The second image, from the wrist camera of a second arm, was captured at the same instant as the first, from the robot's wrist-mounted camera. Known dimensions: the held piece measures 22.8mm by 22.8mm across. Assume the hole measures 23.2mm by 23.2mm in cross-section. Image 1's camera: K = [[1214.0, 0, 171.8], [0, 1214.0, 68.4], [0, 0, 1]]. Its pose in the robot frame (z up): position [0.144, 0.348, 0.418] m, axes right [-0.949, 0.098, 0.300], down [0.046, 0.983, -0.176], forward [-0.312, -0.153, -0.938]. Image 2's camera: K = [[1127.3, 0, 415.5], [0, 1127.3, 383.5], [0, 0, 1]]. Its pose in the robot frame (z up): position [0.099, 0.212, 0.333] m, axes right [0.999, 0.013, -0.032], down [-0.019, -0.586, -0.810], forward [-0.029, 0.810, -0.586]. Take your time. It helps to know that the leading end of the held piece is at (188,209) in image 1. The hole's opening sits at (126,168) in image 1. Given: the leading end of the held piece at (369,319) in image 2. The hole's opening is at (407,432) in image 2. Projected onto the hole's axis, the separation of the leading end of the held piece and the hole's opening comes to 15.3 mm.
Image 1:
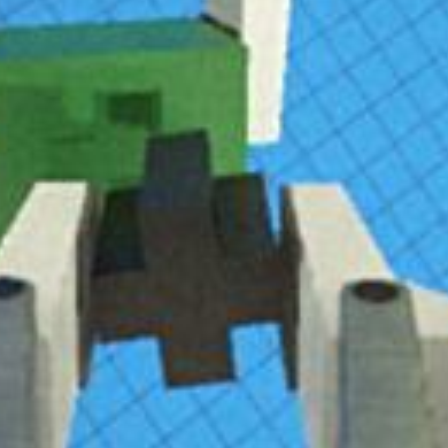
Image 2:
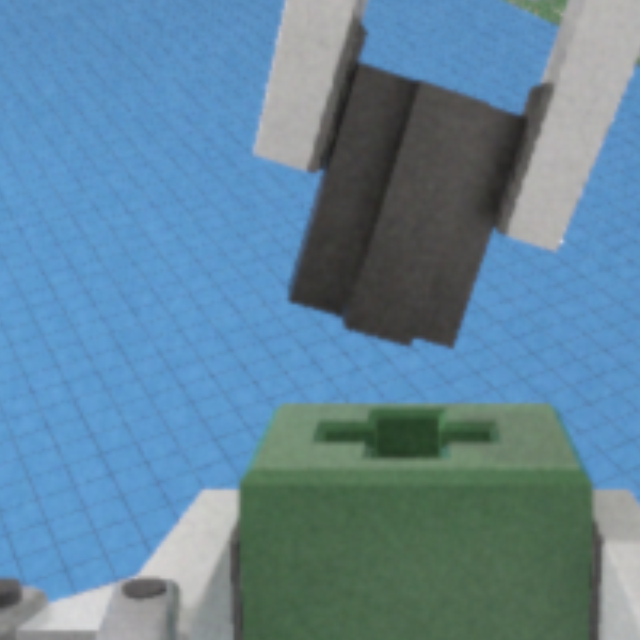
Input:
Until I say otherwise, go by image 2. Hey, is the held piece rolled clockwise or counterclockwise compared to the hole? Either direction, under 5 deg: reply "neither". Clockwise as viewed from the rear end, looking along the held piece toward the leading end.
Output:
counterclockwise

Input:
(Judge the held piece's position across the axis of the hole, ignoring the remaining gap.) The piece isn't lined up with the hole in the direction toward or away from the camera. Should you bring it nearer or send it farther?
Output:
Nearer

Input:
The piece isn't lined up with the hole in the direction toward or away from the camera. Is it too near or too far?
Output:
Too far

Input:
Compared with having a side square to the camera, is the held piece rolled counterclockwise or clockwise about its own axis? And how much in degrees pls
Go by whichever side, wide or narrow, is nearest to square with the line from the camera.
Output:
9 deg counterclockwise

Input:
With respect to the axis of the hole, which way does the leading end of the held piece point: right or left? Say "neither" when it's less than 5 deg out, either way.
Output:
left

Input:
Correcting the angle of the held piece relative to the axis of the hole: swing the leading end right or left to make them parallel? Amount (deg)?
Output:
18 deg right

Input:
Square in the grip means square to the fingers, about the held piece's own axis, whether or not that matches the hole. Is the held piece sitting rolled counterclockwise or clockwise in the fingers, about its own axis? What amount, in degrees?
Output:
8 deg counterclockwise
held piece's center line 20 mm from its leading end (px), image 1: (188,262)
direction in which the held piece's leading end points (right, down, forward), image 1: [0.01, -0.23, 0.97]
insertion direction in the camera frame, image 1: [-0.29, -0.21, 0.93]
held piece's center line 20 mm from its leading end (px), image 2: (414,176)
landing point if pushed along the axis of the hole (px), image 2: (370,428)
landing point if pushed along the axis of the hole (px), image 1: (158,177)

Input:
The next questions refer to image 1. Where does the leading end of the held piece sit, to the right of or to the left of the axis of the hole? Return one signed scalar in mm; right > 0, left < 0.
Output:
5.1

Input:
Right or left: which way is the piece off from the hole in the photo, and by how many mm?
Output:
Right, 5.1 mm

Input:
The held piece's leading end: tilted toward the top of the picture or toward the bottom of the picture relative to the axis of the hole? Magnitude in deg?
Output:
0 deg
